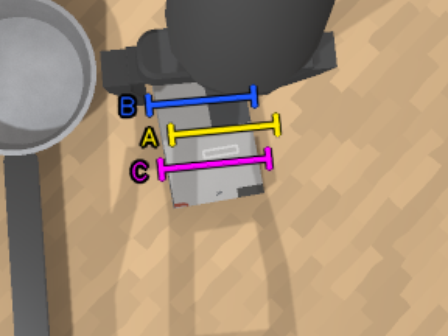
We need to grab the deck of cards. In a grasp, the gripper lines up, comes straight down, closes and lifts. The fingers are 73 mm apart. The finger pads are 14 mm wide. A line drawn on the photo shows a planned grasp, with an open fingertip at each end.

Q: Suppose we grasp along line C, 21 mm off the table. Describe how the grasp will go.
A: The fingers miss it, and close on air.
